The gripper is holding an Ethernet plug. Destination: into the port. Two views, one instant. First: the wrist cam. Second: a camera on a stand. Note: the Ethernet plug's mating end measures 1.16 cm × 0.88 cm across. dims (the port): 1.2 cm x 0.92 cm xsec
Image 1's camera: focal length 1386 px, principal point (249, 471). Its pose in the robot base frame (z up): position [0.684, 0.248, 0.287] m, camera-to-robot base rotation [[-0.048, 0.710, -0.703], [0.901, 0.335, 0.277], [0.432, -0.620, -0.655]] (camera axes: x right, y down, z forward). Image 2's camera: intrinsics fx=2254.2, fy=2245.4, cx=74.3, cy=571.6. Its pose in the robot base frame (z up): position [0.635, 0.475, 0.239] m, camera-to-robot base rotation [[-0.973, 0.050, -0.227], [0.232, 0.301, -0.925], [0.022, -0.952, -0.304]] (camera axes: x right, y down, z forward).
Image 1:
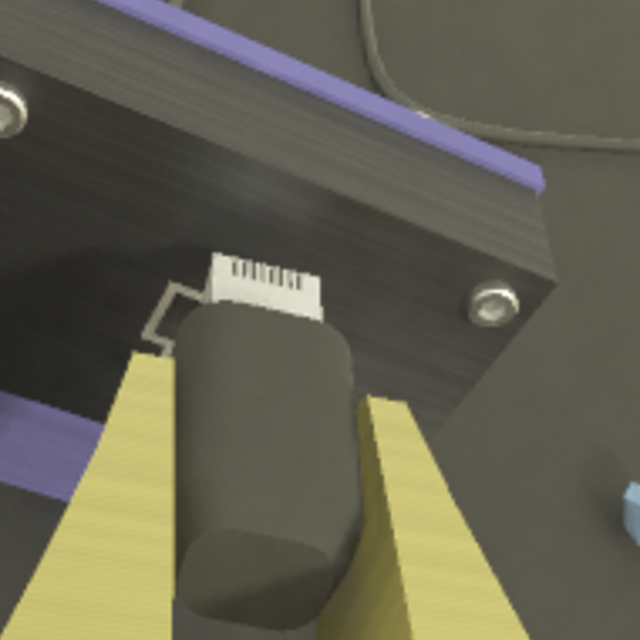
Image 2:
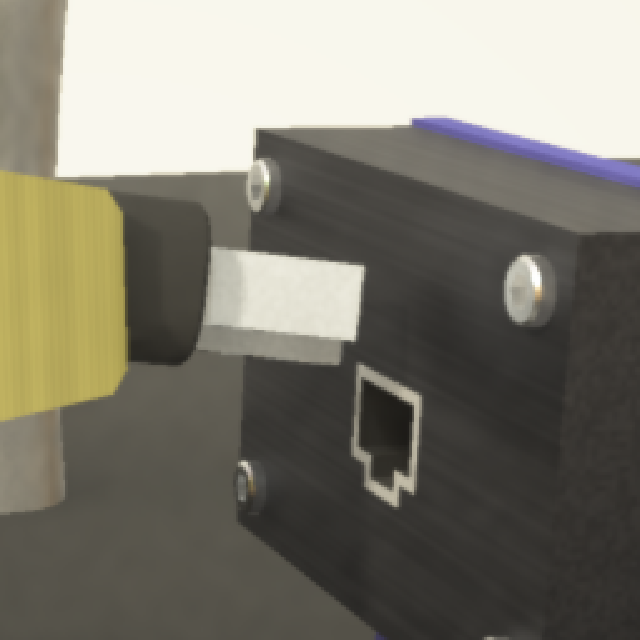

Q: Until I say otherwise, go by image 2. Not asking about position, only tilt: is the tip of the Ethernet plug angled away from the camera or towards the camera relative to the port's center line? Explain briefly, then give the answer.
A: If it were straight, the Ethernet plug would be seen about 67° from end-on
It's seen about 70° from end-on
Its rear end leans 70 - 67 = 3° away from the camera, so its tip points towards the camera
Answer: Towards

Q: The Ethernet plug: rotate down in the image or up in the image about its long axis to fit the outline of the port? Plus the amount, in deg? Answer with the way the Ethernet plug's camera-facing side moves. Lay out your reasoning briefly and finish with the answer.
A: Across its tip, its midline runs from (333, 352) to (344, 256)
Matched to the port, that would run from (330, 351) to (348, 256)
So it's rolled about 11° up in the image
Answer: Down, 11°

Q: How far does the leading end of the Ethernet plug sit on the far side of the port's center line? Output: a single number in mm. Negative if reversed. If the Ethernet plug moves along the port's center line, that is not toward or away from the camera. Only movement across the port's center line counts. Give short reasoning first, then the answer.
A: Image 2: tip at (339, 304), port at (385, 427)
Image 1: tip at (259, 290), port at (211, 329)
Let g be the gap along the axis, d the offset away from image 2's camera, and s the offset downward in image 2
s ≈ -11.4 mm
In image 2 it looks 3.7 mm out along the axis: 0.91 g + 0.41 d + 0.01 s = 3.7
In image 1 it looks 5.1 mm across the axis (right is positive): -0.99 d - 0.17 s = 5.1
Solving: g = 5.6 mm, d = -3.2 mm
Answer: -3.2

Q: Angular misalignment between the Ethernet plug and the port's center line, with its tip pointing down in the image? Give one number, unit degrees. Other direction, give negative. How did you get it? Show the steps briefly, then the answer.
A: Tip at (339, 304)
10 mm back along its center line: (234, 292)
If it were straight, that would be at (235, 308)
The difference has a component of 16.4 px up in the image
At about 11.2 px/mm, that's 16.4 / 11.2 = 1.5 mm
Its rear end leans asin(1.5 / 10) = 9° that way, so its tip points down in the image
Answer: 9

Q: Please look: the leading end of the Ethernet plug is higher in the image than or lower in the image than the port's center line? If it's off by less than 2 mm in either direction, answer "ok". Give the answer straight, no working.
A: Higher
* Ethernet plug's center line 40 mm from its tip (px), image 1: (255, 527)
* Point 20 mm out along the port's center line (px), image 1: (207, 452)
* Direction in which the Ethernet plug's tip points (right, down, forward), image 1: [0.01, -0.61, 0.79]
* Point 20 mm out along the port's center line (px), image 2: (182, 437)
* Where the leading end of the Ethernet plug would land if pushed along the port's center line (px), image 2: (396, 302)
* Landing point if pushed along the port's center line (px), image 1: (259, 258)

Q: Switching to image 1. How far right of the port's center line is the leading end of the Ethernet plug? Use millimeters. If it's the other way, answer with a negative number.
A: 5.4
